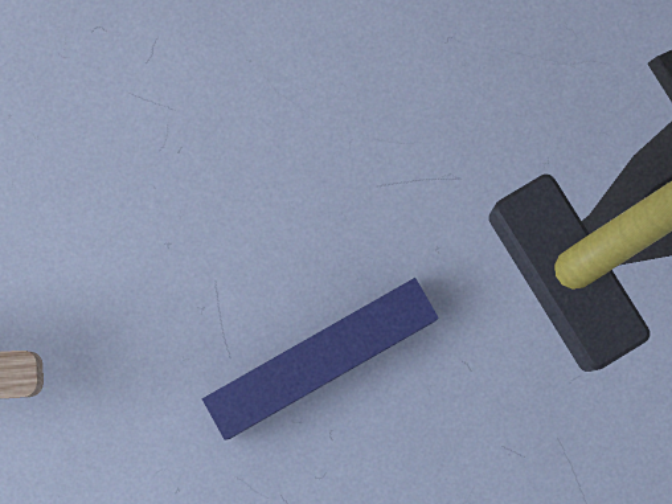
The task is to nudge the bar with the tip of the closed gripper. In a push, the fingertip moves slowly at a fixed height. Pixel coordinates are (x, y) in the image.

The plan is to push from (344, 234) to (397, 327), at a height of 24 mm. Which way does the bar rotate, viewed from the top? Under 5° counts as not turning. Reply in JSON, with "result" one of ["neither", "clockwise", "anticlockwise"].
{"result": "clockwise"}
